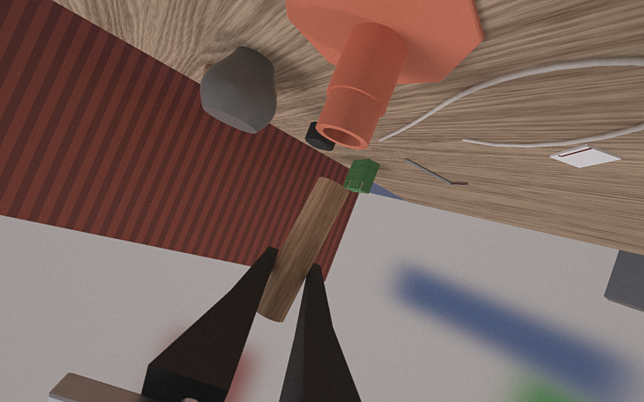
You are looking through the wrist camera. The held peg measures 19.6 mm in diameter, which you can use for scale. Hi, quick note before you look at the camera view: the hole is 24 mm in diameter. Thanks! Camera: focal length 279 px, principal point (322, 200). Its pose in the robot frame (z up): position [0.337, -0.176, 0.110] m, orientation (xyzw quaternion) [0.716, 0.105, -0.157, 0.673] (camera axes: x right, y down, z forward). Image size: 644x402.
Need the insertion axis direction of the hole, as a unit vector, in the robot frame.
[0.00, 0.00, -1.00]
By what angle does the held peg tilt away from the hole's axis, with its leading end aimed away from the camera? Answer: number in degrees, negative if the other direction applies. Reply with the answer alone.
6
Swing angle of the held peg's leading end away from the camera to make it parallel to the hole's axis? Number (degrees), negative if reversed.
-6
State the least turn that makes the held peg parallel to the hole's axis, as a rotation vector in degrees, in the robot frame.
[6, 6, 0]
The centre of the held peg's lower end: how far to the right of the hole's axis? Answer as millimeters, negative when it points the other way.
6
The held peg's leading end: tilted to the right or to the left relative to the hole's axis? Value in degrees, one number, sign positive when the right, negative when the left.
6
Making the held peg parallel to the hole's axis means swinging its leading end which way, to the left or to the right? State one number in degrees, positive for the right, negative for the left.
-6
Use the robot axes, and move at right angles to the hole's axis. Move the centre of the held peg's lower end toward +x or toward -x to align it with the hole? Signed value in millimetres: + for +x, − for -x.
-6
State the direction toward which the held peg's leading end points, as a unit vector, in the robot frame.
[0.10, -0.11, -0.99]
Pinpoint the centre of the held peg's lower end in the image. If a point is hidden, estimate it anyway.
(333, 185)
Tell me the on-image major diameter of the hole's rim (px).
41
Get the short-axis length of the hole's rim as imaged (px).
12
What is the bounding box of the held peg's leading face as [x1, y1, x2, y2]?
[319, 176, 349, 193]
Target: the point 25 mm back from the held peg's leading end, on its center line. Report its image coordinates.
(314, 223)
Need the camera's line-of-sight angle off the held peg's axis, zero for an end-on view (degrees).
78
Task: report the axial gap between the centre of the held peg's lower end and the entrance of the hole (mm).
28
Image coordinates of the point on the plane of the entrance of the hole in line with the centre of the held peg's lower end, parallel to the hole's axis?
(351, 141)
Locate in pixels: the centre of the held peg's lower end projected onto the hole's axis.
(324, 181)
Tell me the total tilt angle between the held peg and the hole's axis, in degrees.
8
